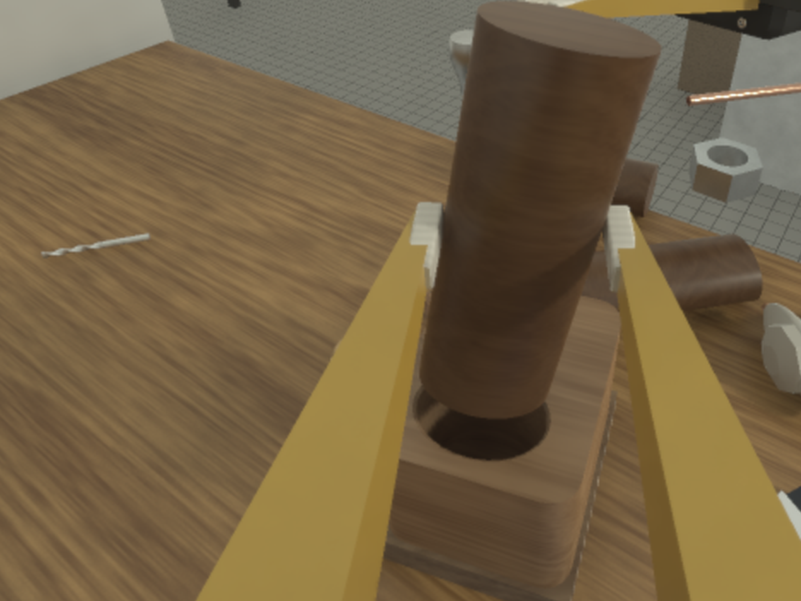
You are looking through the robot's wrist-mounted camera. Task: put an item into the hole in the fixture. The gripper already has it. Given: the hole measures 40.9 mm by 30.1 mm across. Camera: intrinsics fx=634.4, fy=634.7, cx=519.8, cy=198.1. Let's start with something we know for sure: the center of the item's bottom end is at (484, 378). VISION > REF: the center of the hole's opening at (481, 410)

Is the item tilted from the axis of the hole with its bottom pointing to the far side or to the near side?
Near side

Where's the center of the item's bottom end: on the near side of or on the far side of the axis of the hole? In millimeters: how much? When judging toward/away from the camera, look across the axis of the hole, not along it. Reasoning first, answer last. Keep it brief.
Bottom at (484, 378), hole at (481, 410)
Gap along the axis ≈ 10.2 mm
Pushed straight in, it lands at (485, 399)
Its miss has a component of 11.1 px to the far side
Scale that way ≈ 2.79 px/mm
Offset = 11.1 / 2.79 = 4.0 mm
Final answer: 4.0 mm to the far side

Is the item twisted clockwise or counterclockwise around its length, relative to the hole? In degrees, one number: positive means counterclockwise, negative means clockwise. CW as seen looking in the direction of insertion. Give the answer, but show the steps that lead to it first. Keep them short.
Across its bottom, its midline runs from (420, 368) to (548, 387)
Matched to the hole, that would run from (425, 355) to (546, 401)
So it's rolled about 17° counterclockwise
Final answer: +17

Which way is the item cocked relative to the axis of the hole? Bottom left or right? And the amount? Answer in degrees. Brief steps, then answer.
Bottom at (484, 378)
50 mm back along its center line: (517, 246)
If it were straight, that would be at (479, 250)
The difference has a component of 37.6 px right
At about 3.94 px/mm, that's 37.6 / 3.94 = 9.5 mm
Its tail end leans asin(9.5 / 50) = 11° that way, so its bottom points left
Final answer: 11° left
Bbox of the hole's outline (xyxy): [416, 369, 547, 458]
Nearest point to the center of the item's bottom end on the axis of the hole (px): (480, 389)
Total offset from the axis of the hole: 4.3 mm
